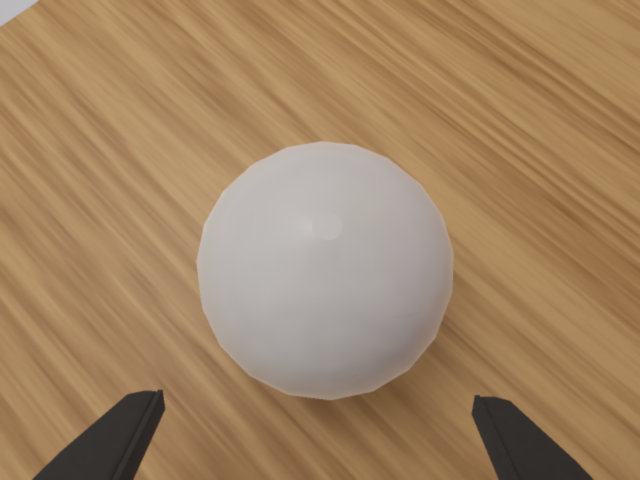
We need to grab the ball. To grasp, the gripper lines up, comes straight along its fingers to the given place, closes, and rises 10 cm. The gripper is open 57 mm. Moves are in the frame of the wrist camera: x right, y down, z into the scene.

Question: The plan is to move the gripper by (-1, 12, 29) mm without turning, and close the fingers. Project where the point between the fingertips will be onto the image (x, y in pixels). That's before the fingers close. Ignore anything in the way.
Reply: (316, 407)

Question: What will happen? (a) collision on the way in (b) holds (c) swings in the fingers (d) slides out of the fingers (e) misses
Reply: e

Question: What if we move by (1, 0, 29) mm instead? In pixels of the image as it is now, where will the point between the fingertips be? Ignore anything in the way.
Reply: (321, 359)

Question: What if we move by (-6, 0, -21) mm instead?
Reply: (274, 457)

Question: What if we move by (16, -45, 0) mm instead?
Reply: (402, 160)

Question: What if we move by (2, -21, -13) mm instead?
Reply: (331, 296)

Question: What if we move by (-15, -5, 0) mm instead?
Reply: (238, 372)

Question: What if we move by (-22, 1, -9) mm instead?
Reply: (183, 426)

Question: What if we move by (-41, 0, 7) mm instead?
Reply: (115, 388)

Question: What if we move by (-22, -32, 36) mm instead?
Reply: (237, 232)
